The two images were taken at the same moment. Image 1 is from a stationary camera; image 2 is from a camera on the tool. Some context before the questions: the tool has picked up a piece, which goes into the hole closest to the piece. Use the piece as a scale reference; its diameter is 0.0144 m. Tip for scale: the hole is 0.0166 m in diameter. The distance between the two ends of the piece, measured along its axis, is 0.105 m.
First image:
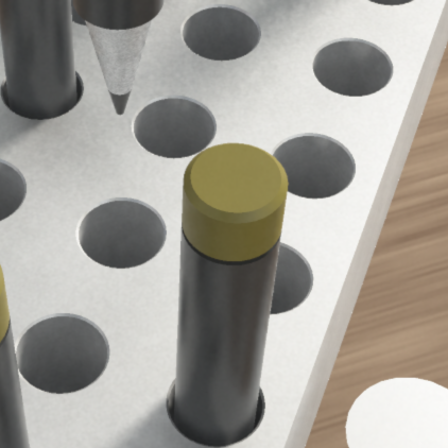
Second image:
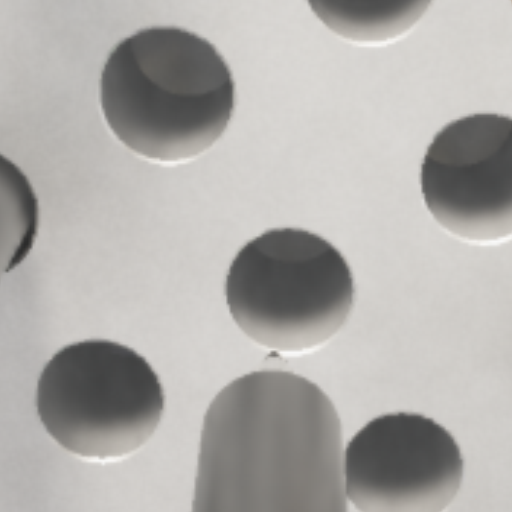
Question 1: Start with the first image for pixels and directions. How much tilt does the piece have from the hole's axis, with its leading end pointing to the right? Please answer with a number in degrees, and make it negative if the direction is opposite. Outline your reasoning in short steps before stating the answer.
Leading end at (120, 111)
20 mm back along its center line: (118, 26)
If it were straight, that would be at (118, 25)
The difference has a component of 0.6 px to the right
At about 6.25 px/mm, that's 0.6 / 6.25 = 0.1 mm
Its rear end leans asin(0.1 / 20) = 0° that way
Answer: 0
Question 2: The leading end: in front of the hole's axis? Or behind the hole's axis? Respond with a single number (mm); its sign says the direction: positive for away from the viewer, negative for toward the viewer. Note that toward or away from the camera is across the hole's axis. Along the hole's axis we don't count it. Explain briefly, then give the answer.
The first image: leading end at (120, 111), hole at (121, 232)
The second image: leading end at (274, 356), hole at (289, 291)
Let g be the gap along the axis, d the offset away from the first image's camera, and s the offset to the right in the first image
s ≈ 0.3 mm
In the first image it looks 20.8 mm out along the axis: 0.61 g + 0.79 d = 20.8
In the second image it looks 7.5 mm out along the axis: 0.28 g - 0.54 d - 0.79 s = 7.5
Solving: g = 31.5 mm, d = 2.0 mm
Answer: 2.0
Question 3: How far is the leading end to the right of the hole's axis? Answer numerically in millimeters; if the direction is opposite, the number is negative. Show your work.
Leading end at (120, 111), hole at (121, 232)
Gap along the axis ≈ 31.3 mm
Pushed straight in, it lands at (122, 224)
Its miss has a component of 1.6 px to the right
Scale that way ≈ 5.2 px/mm
Offset = 1.6 / 5.2 = 0.3 mm
Answer: 0.3
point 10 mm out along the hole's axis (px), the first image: (120, 199)
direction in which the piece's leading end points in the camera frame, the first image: [0.00, 0.56, 0.83]
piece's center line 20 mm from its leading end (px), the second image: (272, 416)
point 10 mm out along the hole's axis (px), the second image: (288, 314)
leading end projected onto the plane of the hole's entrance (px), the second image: (278, 280)
